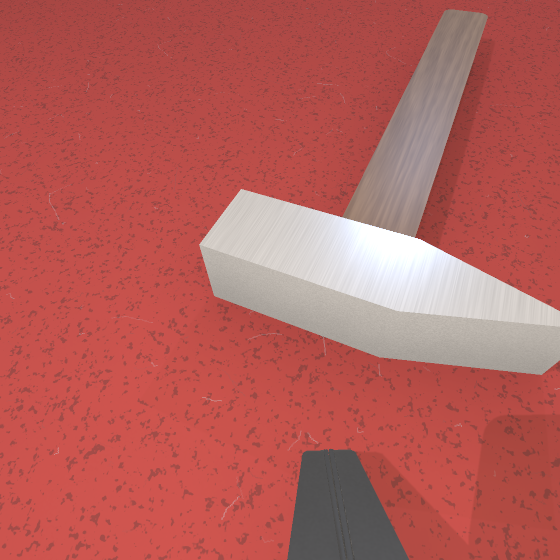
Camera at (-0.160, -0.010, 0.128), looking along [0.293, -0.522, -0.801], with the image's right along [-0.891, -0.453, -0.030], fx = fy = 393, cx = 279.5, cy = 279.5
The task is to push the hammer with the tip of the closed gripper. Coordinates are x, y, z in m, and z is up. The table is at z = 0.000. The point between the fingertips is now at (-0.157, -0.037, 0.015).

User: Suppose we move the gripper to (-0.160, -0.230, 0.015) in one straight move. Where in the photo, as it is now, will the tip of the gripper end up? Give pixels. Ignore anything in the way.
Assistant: (477, 104)

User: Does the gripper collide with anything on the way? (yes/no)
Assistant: yes
